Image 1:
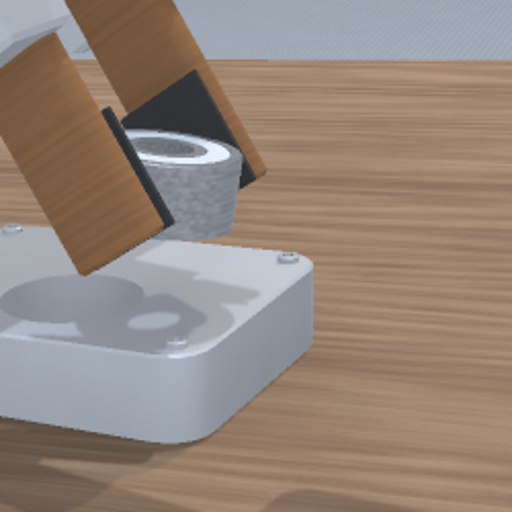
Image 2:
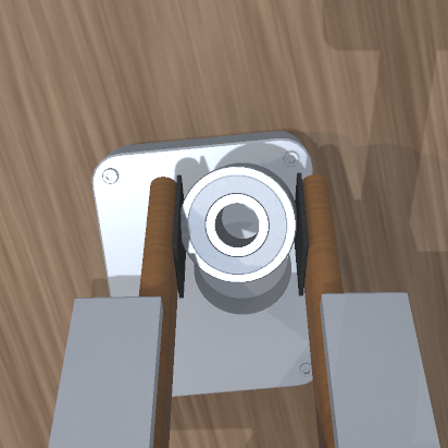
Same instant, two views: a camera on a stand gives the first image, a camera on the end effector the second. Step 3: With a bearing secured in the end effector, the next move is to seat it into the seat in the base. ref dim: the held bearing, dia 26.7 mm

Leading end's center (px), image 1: (155, 218)
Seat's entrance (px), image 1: (71, 297)
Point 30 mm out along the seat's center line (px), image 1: (62, 138)
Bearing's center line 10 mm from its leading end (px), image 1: (163, 162)
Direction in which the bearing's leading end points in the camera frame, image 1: [-0.07, 0.90, 0.43]
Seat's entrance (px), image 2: (242, 269)
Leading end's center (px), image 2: (242, 218)
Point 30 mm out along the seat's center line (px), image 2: (243, 309)
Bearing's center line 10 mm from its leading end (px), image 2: (238, 223)
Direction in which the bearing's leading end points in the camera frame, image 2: [0.10, -0.19, 0.98]
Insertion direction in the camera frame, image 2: [-0.01, -0.30, 0.95]
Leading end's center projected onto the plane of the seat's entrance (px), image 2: (242, 202)
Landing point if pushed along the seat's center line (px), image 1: (158, 312)
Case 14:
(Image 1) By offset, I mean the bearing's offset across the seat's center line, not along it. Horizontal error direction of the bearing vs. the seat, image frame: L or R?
R
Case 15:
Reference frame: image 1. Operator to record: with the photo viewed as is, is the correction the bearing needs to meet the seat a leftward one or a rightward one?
Leftward
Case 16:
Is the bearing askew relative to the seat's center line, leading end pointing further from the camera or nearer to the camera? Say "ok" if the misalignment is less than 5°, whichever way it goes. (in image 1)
ok
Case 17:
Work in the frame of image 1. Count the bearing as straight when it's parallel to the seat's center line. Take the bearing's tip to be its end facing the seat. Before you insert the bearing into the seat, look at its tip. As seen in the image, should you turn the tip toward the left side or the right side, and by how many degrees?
The right side, 9 degrees
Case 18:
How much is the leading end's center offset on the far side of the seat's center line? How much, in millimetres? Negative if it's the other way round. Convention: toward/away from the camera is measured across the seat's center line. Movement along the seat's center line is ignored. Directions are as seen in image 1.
-10.5
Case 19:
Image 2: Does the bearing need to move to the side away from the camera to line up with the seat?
Yes
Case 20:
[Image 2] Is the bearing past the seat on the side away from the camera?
No
